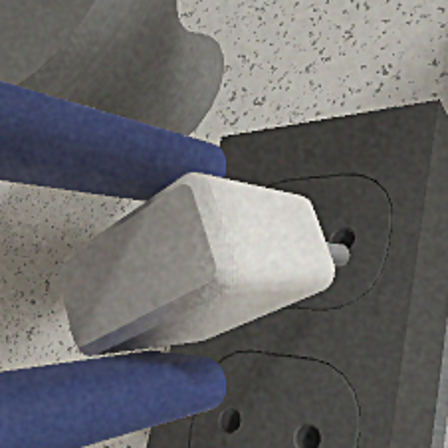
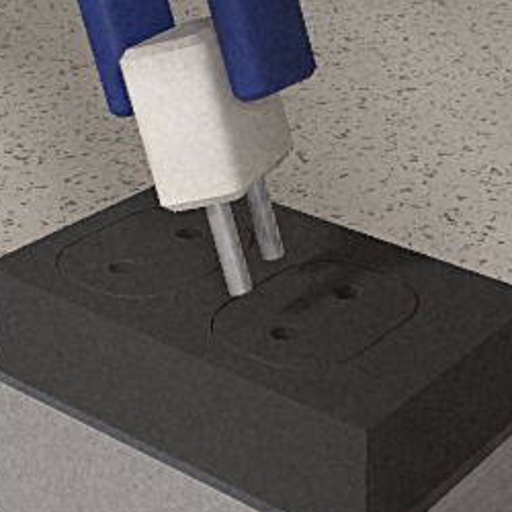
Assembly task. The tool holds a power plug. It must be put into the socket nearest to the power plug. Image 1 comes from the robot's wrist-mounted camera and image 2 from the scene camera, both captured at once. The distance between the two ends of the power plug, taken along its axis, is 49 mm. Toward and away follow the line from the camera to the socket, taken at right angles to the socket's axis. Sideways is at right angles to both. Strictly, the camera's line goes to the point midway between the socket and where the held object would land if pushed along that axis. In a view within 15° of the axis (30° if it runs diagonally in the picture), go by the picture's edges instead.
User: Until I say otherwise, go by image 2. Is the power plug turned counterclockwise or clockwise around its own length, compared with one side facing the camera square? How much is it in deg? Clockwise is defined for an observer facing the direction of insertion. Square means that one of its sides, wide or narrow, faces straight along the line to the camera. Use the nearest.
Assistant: 24° clockwise
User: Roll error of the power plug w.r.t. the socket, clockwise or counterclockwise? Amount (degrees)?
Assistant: 23° counterclockwise
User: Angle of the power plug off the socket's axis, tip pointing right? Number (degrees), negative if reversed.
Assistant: +14
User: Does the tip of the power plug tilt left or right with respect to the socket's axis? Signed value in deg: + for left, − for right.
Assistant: -14
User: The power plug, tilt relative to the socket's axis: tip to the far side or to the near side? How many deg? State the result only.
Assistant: 13° to the near side
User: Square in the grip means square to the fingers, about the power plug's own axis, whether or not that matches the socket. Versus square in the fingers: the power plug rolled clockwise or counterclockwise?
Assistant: Counterclockwise
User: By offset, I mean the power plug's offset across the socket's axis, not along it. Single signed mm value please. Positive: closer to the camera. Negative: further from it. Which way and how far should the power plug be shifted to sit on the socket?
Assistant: 3
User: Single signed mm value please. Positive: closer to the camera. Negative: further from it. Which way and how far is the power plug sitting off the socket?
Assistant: -3
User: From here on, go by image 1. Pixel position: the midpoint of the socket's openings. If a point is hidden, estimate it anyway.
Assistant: (303, 240)
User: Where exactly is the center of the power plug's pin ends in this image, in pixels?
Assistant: (300, 273)
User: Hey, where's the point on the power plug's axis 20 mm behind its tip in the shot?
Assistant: (245, 273)
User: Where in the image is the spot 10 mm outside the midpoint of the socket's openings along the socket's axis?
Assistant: (281, 222)
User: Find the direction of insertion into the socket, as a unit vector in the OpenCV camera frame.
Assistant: [0.60, 0.32, 0.73]
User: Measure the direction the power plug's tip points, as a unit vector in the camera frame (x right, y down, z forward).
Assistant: [0.64, 0.00, 0.77]
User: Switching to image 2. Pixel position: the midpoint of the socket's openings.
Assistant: (316, 311)
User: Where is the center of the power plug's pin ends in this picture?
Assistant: (259, 275)
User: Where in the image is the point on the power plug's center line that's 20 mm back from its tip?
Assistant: (231, 176)
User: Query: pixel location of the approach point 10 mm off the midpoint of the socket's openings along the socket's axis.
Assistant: (316, 264)
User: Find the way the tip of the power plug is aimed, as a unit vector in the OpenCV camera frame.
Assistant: [0.24, 0.96, 0.16]
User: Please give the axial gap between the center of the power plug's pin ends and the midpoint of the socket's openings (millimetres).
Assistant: 7
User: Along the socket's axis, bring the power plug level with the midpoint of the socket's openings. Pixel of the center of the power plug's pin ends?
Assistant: (259, 305)
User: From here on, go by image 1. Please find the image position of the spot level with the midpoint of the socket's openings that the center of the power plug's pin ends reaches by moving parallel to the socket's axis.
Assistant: (314, 283)
